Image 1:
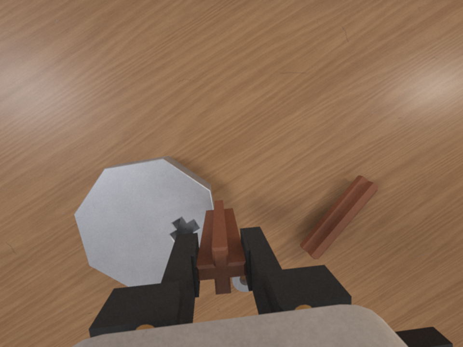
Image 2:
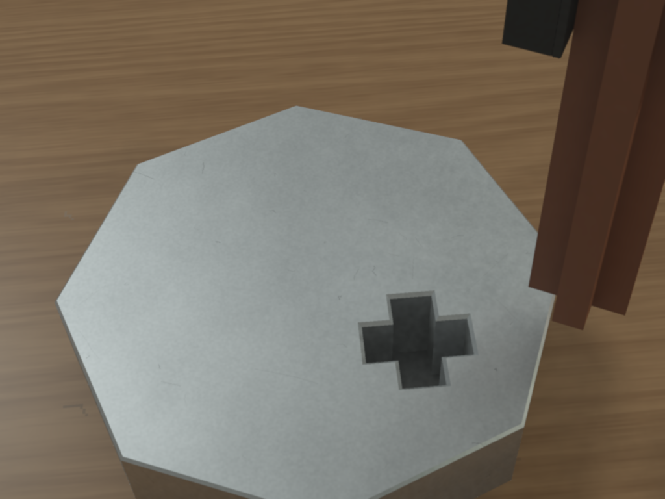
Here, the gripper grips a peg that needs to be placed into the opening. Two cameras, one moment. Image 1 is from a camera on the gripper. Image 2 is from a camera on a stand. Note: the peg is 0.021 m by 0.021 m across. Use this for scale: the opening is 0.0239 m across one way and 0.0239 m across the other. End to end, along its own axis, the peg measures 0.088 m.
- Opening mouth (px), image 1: [184, 231]
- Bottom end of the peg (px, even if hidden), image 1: [219, 213]
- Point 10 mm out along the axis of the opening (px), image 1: [183, 236]
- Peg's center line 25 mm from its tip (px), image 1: [220, 223]
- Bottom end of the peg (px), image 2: [579, 293]
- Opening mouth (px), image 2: [417, 338]
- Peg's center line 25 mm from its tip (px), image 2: [598, 212]
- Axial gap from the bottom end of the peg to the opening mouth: 11 mm
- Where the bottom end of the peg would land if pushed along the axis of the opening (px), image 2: [571, 321]
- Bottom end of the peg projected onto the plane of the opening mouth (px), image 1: [219, 208]
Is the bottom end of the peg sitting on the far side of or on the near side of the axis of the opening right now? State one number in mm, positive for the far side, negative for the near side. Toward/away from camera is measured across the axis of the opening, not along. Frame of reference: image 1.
-23
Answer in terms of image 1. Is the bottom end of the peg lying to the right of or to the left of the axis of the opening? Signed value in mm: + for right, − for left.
27
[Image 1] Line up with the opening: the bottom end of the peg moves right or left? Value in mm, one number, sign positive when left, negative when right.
27
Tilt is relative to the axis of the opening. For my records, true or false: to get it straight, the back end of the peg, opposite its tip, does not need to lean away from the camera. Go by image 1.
False
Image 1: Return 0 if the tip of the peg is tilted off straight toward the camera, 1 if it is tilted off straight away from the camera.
1
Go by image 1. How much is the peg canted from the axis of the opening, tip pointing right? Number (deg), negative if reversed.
2
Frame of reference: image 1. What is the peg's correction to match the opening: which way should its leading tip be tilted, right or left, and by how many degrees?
Left, 2 degrees
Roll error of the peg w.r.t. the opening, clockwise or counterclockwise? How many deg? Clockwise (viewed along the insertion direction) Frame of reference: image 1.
28 degrees clockwise
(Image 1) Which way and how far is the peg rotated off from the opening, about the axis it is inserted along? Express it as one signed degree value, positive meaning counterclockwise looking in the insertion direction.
-28°
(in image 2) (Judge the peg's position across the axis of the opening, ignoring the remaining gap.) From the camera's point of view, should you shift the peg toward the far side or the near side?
The near side
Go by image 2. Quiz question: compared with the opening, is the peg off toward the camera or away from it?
Away from it
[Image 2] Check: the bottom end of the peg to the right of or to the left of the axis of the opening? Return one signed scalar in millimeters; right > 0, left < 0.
33
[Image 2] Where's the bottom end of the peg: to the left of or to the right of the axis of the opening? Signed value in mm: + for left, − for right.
-33
